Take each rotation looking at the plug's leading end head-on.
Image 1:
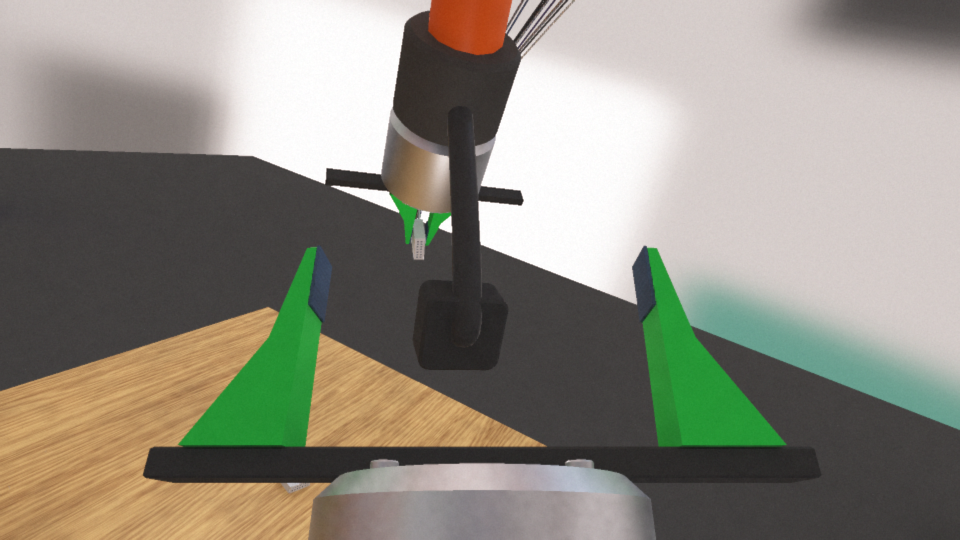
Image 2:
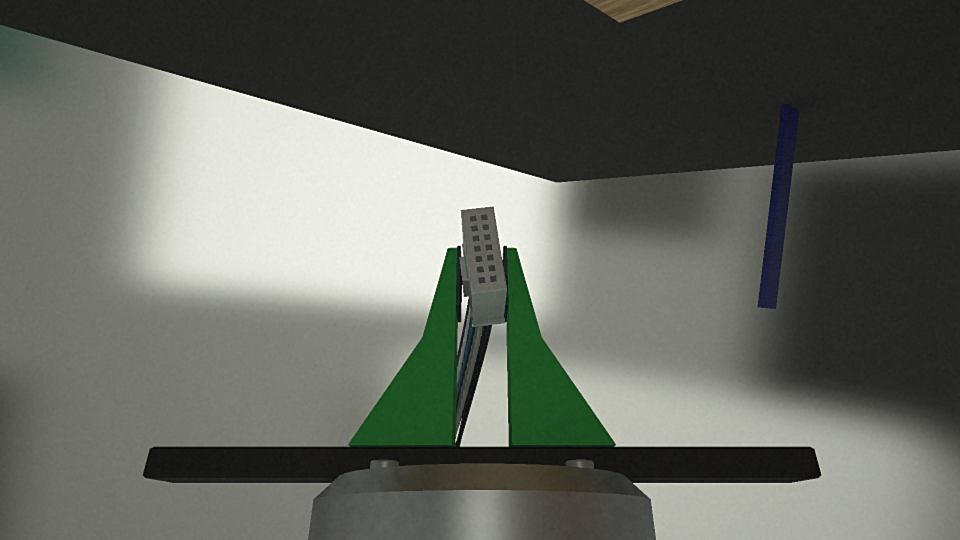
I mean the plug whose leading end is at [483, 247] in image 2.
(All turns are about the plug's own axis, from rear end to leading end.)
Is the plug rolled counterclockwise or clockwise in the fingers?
Counterclockwise

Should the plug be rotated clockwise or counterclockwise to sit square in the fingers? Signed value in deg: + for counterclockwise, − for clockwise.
-7
